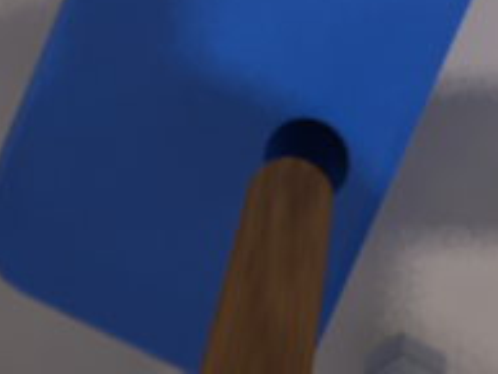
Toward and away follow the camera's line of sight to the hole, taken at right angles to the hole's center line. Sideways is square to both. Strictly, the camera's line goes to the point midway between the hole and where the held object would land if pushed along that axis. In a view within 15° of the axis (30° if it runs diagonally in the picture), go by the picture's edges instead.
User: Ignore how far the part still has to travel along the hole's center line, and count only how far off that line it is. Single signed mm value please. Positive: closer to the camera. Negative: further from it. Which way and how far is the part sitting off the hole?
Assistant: -1

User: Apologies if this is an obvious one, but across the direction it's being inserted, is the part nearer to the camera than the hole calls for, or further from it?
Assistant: further

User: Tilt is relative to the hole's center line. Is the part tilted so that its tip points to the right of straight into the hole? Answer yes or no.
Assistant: no

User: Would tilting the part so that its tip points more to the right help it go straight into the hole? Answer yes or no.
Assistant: yes

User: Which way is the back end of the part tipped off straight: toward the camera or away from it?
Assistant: The back end is tipped away from the camera.

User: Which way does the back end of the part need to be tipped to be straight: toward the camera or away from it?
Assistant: The back end needs to be tipped toward the camera.

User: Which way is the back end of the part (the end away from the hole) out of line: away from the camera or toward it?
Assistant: Away from the camera
